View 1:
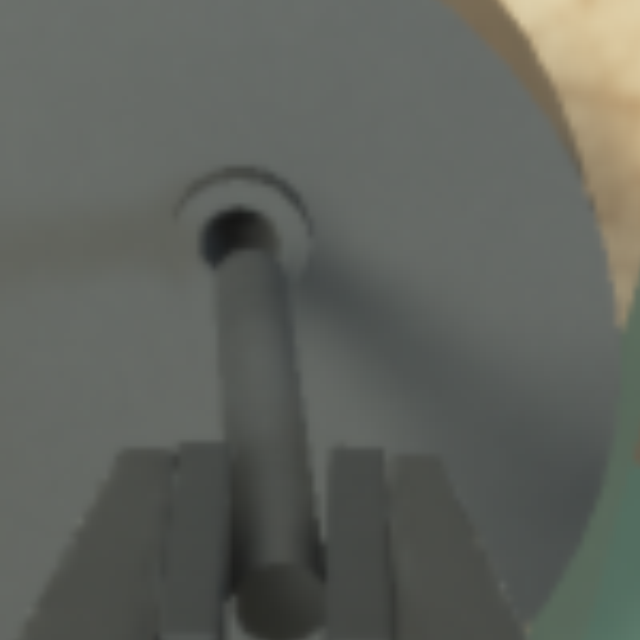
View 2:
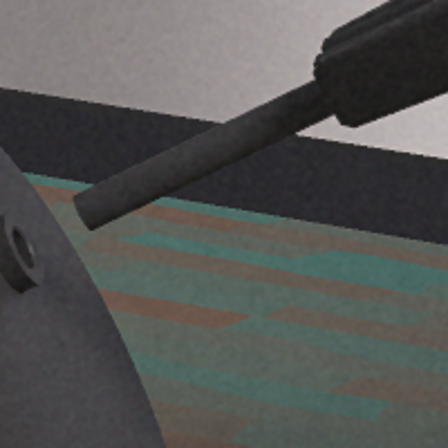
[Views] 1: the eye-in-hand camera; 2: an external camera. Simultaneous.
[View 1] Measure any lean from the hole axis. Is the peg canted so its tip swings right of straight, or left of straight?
Left
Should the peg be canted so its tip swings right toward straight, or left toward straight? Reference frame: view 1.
Right
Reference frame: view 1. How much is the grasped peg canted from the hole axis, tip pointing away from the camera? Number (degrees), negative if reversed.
0
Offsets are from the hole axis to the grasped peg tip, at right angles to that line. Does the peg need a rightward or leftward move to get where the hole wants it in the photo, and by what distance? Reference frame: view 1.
Leftward, 1 mm
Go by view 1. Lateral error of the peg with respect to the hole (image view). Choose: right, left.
Right
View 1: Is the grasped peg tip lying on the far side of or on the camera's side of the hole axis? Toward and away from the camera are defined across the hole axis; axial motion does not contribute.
camera's side
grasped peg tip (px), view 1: x=250, y=283
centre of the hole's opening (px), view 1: x=239, y=246
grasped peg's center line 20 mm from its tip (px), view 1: x=265, y=441
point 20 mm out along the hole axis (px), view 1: x=227, y=391
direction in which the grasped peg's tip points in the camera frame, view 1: [0.03, -0.47, 0.88]
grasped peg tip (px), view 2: x=82, y=213
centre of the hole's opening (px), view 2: x=24, y=248
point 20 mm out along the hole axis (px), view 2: x=194, y=170
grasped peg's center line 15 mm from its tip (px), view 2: x=212, y=151
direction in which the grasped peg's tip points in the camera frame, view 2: [-0.82, 0.46, 0.34]
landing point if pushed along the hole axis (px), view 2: x=22, y=240
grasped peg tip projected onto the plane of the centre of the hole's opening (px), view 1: x=253, y=236
